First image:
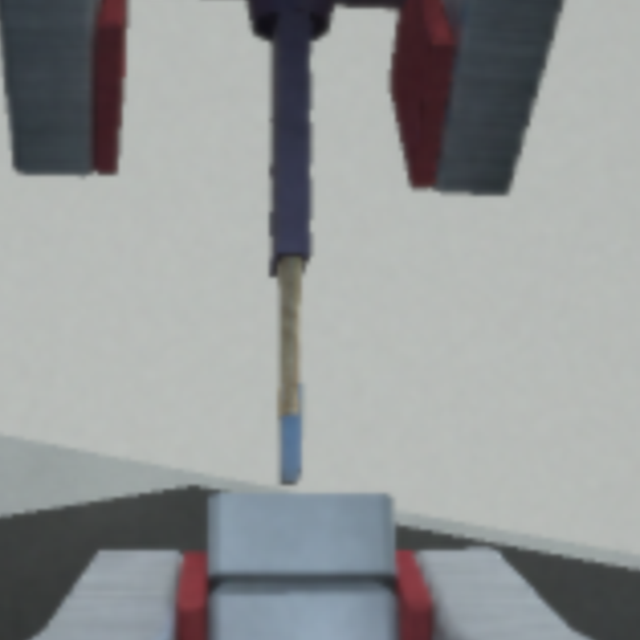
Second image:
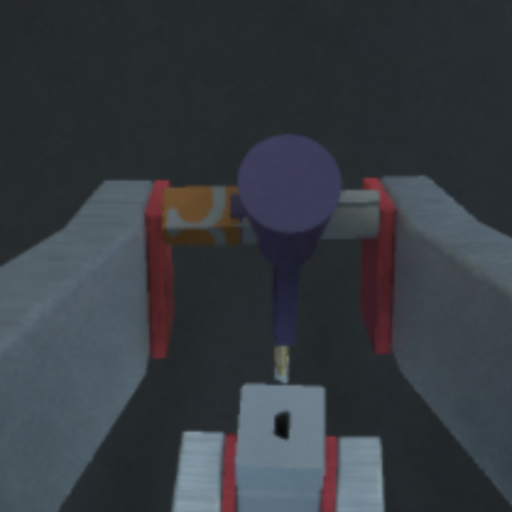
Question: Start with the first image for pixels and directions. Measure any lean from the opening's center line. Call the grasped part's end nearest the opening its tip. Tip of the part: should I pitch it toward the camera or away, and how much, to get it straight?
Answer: Toward, 20.3°

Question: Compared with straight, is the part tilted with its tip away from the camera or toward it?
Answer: It's tilted with its tip away from the camera.

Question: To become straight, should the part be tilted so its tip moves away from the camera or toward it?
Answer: It should be tilted so its tip moves toward the camera.

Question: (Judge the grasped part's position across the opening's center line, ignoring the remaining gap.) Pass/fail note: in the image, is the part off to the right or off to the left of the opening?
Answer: Off to the left

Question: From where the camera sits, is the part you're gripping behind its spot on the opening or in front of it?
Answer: Behind

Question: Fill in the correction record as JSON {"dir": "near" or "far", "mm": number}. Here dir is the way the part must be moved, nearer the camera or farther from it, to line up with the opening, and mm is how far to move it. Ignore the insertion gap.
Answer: {"dir": "near", "mm": 5.6}
